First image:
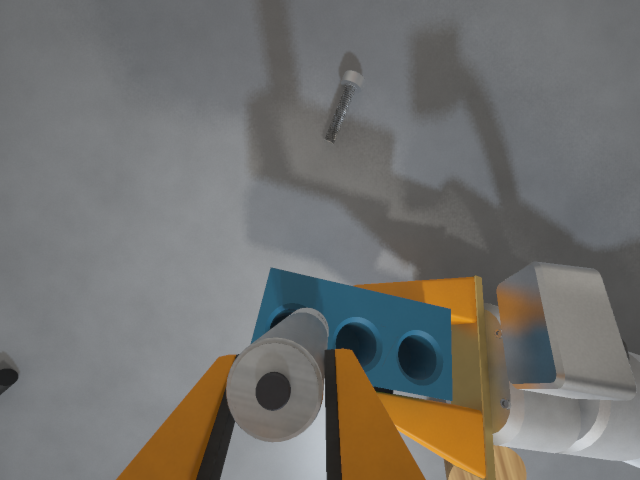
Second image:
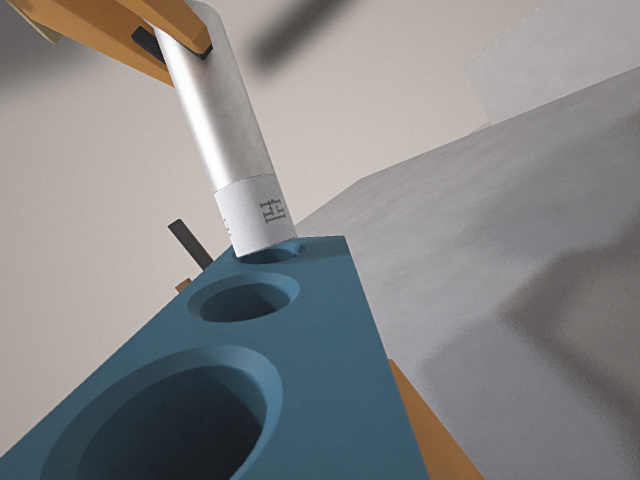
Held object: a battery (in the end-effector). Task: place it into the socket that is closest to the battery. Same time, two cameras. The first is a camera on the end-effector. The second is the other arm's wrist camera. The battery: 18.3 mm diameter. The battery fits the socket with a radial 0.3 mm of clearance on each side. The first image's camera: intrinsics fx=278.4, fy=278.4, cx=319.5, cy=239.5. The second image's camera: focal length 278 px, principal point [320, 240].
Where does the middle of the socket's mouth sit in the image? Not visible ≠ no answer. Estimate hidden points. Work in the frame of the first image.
[292, 330]

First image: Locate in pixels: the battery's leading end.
[306, 330]

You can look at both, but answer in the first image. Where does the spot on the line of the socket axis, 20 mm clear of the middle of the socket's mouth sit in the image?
[298, 325]

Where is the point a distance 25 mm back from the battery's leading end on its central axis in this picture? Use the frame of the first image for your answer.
[299, 343]

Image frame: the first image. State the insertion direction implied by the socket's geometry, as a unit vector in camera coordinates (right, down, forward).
[-0.20, 0.38, 0.90]

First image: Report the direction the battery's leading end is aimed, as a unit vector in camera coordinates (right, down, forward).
[0.05, 0.15, 0.99]

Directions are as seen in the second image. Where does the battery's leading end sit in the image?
[268, 247]

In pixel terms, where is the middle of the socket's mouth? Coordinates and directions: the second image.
[269, 251]

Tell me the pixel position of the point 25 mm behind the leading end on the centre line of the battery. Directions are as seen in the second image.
[238, 164]

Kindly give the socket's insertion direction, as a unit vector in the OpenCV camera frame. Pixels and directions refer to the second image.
[0.05, 0.96, 0.26]

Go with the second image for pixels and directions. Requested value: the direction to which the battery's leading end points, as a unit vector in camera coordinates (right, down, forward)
[0.33, 0.94, 0.06]

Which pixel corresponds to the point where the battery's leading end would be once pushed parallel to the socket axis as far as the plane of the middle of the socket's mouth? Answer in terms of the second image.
[269, 256]

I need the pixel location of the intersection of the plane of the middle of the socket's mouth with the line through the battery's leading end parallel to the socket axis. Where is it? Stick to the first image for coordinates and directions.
[305, 330]

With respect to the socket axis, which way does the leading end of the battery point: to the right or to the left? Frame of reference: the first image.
Right

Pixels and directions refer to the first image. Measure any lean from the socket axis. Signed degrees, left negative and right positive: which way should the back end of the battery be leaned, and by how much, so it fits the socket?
+13.9°

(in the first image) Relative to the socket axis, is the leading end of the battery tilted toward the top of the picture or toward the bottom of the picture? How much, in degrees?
13.9 degrees up

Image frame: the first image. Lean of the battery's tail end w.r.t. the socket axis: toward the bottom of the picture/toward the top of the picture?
Down

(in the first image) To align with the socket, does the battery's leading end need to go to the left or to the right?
Left

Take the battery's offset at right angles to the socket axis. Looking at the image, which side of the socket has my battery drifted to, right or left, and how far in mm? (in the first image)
Right, 6 mm

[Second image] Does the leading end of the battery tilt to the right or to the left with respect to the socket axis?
Right

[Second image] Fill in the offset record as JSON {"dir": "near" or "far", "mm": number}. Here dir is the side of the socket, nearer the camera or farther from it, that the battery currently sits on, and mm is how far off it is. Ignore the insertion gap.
{"dir": "near", "mm": 6}

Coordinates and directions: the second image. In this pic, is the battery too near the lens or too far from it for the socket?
Too near
